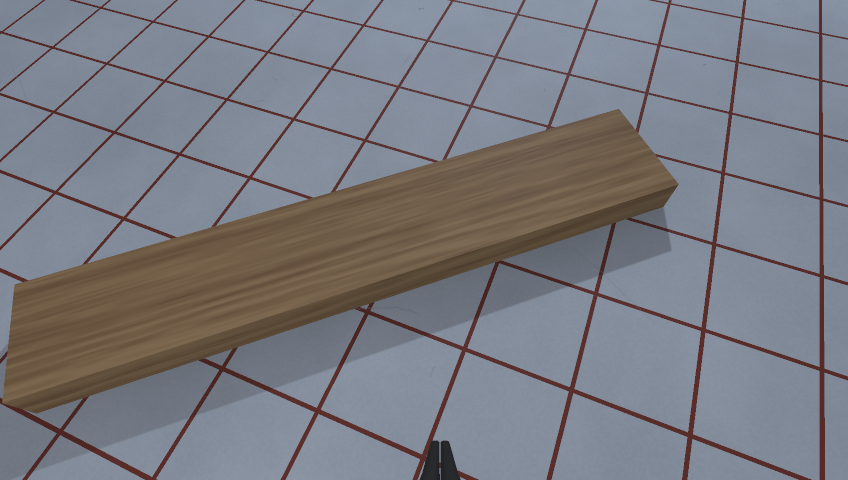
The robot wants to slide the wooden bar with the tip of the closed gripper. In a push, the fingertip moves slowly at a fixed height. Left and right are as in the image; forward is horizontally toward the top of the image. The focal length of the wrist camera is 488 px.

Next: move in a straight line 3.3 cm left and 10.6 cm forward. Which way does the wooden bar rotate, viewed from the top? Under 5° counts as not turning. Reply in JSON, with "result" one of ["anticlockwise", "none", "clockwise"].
{"result": "anticlockwise"}

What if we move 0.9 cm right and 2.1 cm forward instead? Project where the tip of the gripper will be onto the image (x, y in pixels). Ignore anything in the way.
(472, 370)

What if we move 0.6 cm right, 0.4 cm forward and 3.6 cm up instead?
(473, 402)
